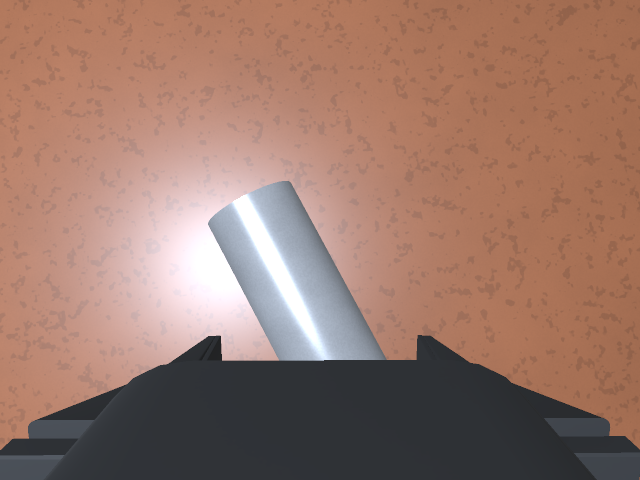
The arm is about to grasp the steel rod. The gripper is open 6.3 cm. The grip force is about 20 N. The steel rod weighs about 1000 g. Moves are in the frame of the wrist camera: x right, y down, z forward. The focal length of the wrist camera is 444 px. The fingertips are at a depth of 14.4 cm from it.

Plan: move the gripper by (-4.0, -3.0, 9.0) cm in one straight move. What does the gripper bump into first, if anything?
The steel rod

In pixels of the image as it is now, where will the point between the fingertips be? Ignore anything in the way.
(243, 253)

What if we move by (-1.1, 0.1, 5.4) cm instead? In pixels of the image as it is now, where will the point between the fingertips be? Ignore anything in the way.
(293, 325)
